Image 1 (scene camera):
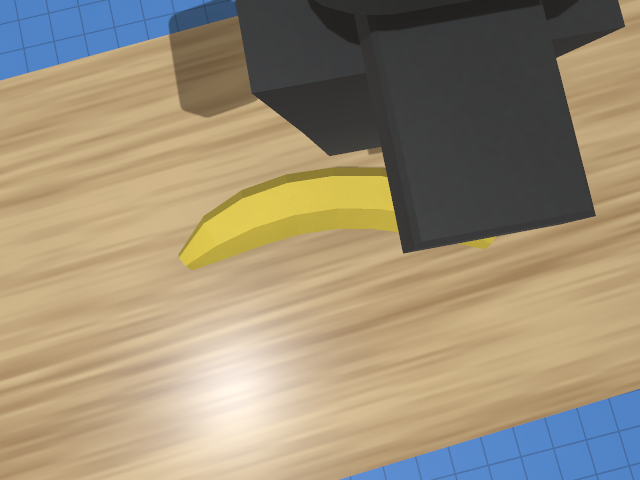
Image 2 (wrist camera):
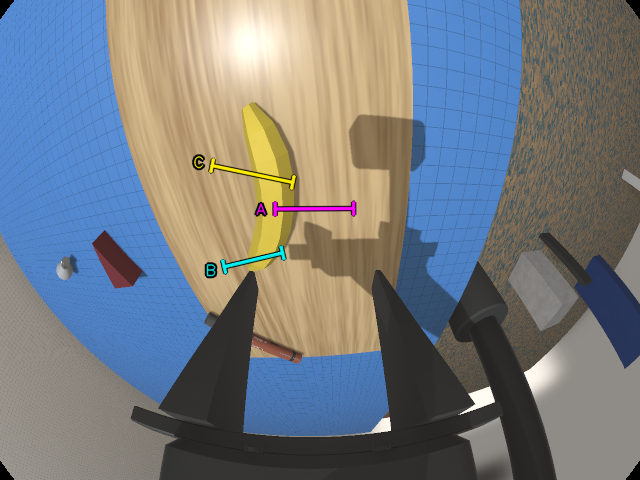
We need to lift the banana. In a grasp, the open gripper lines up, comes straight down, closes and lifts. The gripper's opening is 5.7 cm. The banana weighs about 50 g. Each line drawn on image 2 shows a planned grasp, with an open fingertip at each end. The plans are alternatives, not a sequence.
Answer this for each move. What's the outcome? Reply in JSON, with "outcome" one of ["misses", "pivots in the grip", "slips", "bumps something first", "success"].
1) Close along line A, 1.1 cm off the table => {"outcome": "bumps something first"}
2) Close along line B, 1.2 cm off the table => {"outcome": "bumps something first"}
